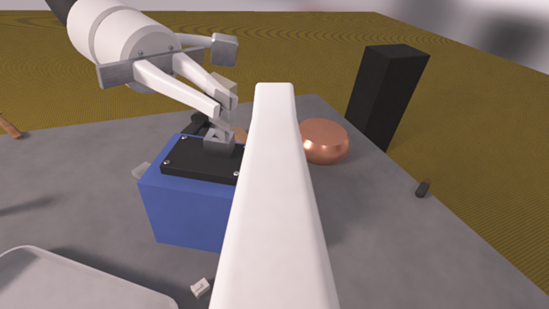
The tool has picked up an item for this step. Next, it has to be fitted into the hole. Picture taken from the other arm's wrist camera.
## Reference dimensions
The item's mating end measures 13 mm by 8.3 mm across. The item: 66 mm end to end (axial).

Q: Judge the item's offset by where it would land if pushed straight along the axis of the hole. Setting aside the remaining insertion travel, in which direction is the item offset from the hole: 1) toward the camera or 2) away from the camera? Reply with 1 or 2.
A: 1
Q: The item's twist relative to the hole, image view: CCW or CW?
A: CW
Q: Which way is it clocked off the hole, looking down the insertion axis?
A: Clockwise
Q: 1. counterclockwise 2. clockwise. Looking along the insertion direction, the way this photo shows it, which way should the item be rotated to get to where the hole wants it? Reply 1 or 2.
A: 1
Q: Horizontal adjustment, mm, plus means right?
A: -3.5 mm
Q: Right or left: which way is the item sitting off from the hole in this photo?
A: right
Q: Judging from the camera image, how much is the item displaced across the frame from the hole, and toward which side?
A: 3.5 mm toward the right
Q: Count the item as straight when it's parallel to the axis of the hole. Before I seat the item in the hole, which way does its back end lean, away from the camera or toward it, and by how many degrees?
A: Toward the camera, by 8 degrees.
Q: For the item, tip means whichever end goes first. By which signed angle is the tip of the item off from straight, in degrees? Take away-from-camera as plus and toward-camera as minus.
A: +8°
